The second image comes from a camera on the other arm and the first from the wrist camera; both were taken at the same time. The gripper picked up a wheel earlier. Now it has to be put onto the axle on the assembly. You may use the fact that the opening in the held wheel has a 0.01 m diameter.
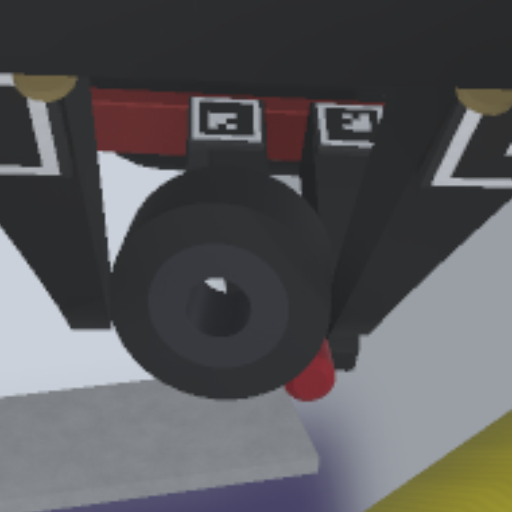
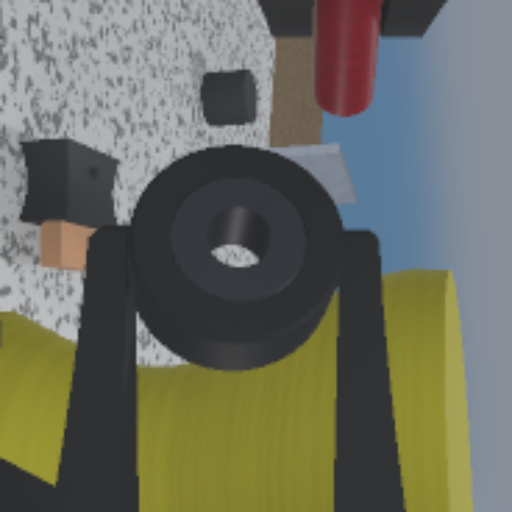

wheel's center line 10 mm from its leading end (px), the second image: (233, 263)
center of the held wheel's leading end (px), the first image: (228, 264)
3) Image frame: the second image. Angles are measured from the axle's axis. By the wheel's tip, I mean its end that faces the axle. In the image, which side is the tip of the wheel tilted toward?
Right
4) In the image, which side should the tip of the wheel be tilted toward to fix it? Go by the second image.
Left
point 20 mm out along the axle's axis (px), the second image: (339, 168)
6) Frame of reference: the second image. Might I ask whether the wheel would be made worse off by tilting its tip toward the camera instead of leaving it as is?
Yes
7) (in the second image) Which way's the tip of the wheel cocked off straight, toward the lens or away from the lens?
Toward
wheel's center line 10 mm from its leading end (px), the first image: (221, 296)
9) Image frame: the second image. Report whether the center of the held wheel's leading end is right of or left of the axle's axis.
left
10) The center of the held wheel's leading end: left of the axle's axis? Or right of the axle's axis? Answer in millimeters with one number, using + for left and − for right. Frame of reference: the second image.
17
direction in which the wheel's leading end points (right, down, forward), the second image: [0.14, -0.49, -0.86]
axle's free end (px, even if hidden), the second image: (343, 99)
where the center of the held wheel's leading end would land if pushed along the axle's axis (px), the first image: (227, 255)
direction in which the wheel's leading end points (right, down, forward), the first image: [0.12, -0.64, 0.76]
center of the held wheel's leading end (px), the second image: (239, 236)
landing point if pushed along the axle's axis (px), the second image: (237, 224)
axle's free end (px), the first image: (310, 383)
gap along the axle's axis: 4 mm
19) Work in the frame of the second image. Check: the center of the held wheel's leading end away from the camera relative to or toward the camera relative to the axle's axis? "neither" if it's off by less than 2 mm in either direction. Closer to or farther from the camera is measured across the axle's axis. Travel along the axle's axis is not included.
toward
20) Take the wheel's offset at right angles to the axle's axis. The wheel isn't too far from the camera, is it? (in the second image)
No, it isn't.
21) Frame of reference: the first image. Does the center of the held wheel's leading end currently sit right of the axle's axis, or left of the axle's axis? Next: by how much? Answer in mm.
left, 10 mm
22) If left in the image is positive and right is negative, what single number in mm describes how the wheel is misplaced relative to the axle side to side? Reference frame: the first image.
+10 mm
